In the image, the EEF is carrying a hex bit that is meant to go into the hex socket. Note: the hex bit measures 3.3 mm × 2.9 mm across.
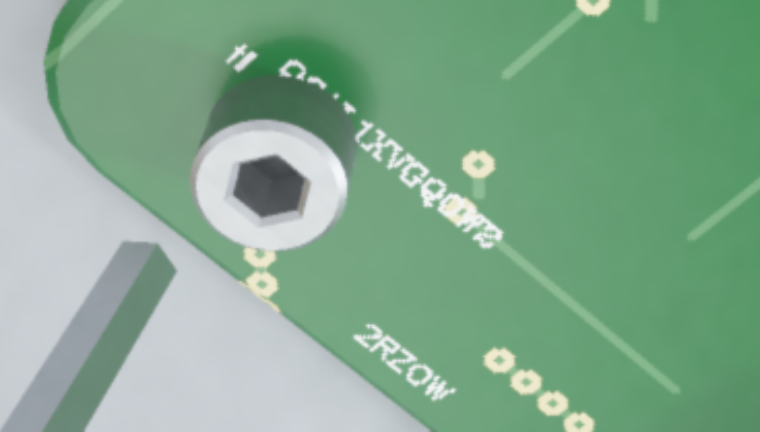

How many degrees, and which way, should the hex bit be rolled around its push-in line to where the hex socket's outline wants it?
14.4° counterclockwise.

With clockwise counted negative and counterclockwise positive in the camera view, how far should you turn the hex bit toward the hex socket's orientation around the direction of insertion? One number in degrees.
+14.4°

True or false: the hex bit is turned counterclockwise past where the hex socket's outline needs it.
False

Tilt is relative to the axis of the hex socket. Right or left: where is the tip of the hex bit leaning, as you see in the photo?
right

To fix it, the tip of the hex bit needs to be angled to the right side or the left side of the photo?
It needs to be angled to the left side.

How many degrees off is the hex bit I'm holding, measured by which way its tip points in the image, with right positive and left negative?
7.0°

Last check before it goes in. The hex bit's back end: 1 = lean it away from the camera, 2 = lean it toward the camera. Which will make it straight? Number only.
1

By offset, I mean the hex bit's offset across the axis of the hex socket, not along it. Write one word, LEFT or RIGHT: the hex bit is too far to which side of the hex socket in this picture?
LEFT

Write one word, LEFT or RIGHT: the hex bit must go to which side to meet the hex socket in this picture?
RIGHT

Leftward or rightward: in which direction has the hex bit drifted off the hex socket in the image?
Leftward

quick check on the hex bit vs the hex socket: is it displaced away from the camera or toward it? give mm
toward the camera, 2.4 mm

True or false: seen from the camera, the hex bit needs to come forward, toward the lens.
False

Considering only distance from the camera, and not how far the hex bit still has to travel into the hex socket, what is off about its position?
It is too close to the camera
